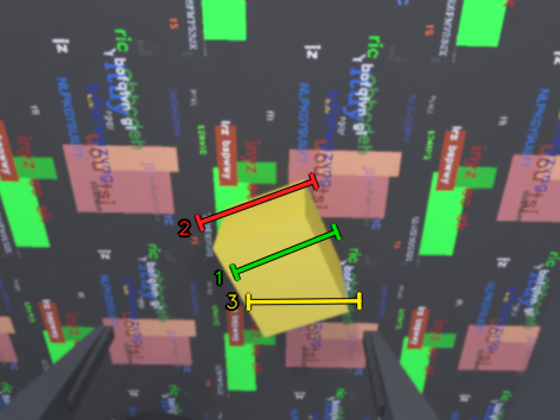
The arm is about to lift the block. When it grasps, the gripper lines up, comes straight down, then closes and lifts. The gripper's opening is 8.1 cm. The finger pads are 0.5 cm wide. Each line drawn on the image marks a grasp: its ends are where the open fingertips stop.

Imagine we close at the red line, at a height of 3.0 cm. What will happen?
The fingers miss it, and close on air.
